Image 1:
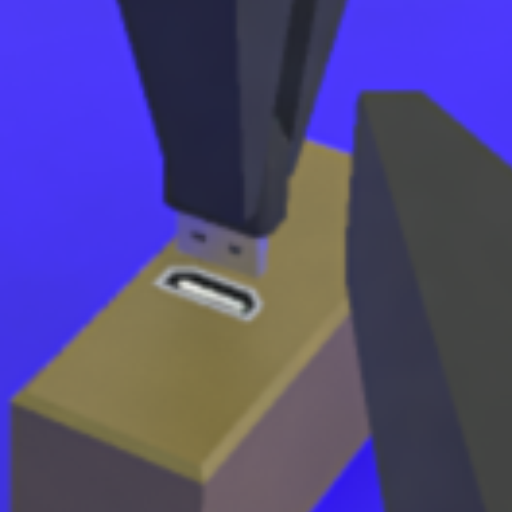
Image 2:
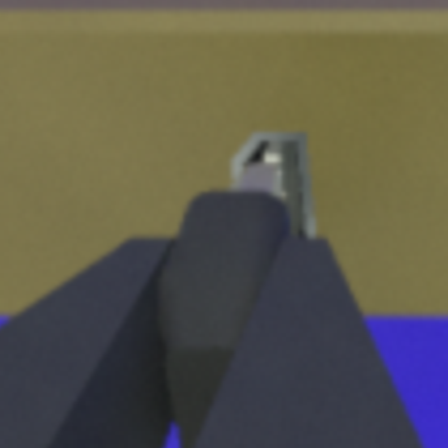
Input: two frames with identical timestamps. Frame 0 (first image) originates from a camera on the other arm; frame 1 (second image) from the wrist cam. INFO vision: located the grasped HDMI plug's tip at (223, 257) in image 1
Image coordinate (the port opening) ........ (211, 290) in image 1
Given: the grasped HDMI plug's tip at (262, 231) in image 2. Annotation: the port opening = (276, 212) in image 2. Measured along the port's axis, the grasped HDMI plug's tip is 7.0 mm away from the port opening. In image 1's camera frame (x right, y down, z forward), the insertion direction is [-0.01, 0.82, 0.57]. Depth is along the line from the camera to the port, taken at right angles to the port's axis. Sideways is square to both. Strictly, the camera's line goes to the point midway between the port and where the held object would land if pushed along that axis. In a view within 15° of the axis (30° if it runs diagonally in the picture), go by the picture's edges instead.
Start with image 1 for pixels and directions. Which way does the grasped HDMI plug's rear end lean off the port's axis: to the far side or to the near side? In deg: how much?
1.9° to the near side
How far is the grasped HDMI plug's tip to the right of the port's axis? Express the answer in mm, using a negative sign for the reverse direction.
1.5
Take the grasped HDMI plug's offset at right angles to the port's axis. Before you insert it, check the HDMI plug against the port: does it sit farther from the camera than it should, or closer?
Closer
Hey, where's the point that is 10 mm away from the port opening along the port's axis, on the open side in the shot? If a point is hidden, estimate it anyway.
(214, 237)
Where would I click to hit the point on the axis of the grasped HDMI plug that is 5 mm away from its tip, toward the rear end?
(224, 231)
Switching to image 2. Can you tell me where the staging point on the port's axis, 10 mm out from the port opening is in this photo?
(257, 264)
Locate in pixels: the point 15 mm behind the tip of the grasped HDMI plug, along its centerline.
(238, 322)
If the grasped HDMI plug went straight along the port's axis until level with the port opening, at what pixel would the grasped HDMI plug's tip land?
(275, 196)
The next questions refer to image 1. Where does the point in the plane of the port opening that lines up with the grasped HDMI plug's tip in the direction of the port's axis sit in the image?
(221, 294)
